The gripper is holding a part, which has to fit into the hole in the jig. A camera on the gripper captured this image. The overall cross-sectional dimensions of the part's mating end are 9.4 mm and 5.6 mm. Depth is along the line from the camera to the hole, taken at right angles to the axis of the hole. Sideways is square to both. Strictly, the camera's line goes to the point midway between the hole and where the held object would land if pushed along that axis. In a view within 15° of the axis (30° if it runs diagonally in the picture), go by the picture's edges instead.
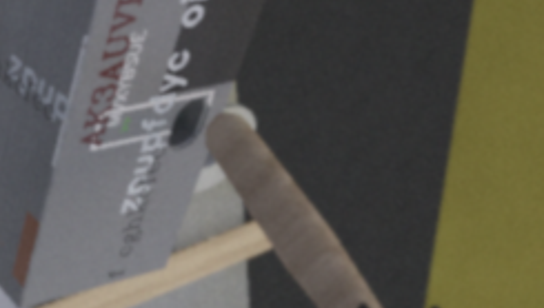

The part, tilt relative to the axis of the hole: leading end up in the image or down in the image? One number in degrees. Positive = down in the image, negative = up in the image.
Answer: -12
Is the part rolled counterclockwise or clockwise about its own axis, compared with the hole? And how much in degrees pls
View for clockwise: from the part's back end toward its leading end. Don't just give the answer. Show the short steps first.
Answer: Across its leading end, its midline runs from (209, 133) to (227, 112)
Matched to the hole, that would run from (214, 134) to (222, 111)
So it's rolled about 23° clockwise
Answer: Clockwise, 23°
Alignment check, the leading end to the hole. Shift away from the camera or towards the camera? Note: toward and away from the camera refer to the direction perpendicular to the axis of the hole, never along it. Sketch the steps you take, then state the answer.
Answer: Leading end at (218, 123), hole at (188, 124)
Gap along the axis ≈ 6.2 mm
Pushed straight in, it lands at (197, 108)
Its miss has a component of 3.9 px towards the camera
Scale that way ≈ 2.75 px/mm
Offset = 3.9 / 2.75 = 1.4 mm
Answer: Away
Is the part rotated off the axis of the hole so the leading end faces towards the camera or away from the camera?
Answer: Away
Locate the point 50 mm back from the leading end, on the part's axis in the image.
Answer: (330, 280)
